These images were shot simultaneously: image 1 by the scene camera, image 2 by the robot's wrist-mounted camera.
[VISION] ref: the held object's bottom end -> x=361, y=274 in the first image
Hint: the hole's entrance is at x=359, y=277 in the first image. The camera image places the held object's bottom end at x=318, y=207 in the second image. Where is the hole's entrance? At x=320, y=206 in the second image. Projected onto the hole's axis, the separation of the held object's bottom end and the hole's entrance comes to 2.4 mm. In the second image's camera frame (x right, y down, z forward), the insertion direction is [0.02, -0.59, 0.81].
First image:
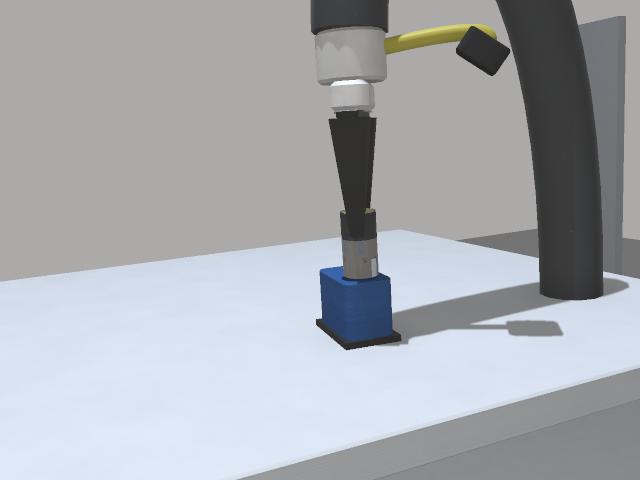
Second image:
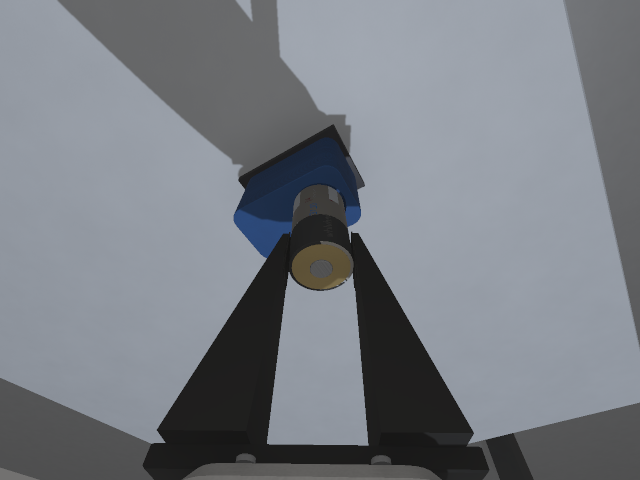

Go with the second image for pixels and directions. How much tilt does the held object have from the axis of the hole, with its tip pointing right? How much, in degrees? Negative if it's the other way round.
-2
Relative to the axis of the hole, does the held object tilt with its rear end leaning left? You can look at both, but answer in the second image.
No
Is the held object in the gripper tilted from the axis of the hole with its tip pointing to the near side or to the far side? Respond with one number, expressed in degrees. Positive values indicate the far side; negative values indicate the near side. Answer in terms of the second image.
0
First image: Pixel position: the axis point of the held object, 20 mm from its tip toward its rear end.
x=360, y=253
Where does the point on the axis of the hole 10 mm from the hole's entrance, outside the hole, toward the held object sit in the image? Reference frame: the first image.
x=359, y=266
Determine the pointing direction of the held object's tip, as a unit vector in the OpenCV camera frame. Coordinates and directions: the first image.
[0.07, 0.98, 0.20]
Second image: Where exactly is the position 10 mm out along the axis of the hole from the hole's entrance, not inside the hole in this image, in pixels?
x=319, y=214
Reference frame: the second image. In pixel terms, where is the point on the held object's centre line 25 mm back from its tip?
x=319, y=228
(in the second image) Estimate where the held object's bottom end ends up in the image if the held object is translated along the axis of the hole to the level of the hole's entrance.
x=318, y=205
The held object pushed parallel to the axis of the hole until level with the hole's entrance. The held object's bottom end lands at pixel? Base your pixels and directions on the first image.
x=361, y=277
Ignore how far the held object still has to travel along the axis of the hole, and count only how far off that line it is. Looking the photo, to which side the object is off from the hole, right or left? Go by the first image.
Right
